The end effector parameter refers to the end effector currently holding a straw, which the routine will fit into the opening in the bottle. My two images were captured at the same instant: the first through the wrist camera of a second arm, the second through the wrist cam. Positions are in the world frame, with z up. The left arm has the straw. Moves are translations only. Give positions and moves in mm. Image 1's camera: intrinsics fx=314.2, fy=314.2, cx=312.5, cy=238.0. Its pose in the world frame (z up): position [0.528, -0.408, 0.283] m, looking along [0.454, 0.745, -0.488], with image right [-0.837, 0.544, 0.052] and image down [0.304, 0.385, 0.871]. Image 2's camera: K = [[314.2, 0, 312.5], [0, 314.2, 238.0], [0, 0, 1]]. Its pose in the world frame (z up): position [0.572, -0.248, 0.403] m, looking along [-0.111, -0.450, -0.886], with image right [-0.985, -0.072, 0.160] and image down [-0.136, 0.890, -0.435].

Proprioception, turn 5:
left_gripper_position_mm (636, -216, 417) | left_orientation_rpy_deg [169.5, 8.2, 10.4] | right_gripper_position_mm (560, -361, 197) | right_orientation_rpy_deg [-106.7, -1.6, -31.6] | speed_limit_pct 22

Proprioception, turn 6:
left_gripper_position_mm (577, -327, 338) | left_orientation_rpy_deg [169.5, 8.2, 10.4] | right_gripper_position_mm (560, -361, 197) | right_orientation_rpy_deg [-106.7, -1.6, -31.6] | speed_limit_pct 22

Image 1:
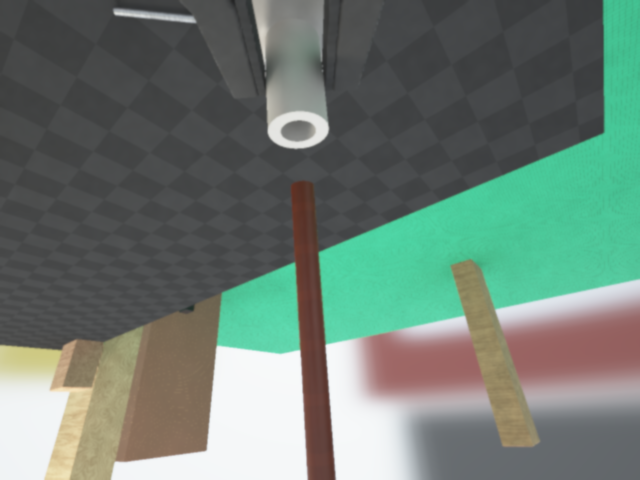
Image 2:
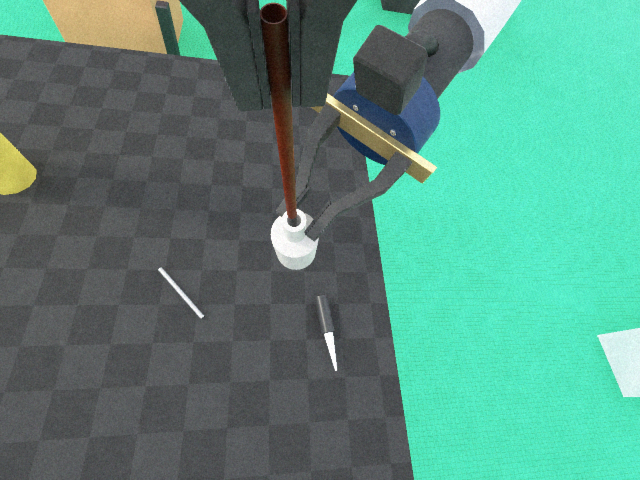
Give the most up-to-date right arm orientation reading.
[-106.7, -1.6, -31.6]
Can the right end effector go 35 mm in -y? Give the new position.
(560, -396, 197)
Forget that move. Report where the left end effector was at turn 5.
(636, -216, 417)
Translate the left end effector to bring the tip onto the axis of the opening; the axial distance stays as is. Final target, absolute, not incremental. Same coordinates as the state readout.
(576, -328, 338)
